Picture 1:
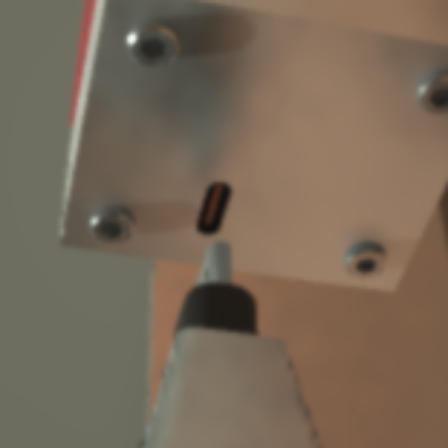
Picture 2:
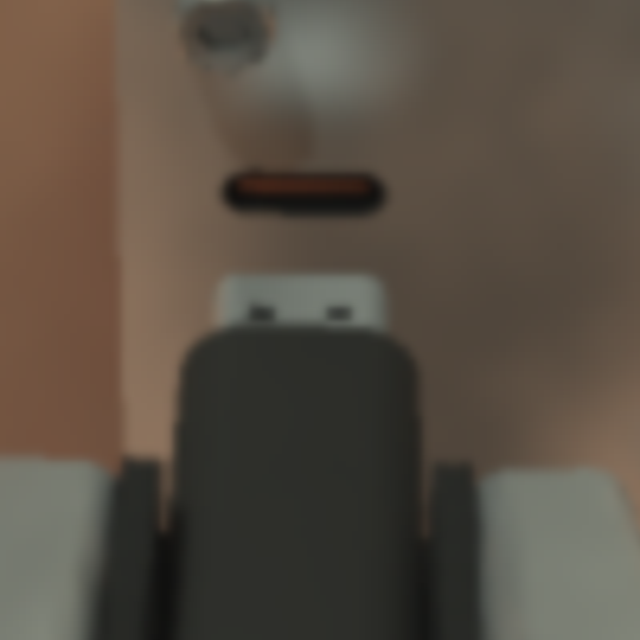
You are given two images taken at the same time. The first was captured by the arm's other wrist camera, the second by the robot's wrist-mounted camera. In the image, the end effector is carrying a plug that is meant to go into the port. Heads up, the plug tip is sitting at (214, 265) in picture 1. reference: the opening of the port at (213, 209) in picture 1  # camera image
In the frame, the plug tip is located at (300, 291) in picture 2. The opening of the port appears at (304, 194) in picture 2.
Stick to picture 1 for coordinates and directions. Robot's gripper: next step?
It's lined up and straight, so slide it straight in.
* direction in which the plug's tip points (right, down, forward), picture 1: [0.00, -0.68, 0.73]
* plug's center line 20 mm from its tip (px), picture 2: (294, 569)
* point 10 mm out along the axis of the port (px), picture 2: (301, 311)
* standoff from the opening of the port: 8 mm
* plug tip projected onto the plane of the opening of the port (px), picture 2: (303, 193)
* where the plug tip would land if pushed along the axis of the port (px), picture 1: (213, 209)
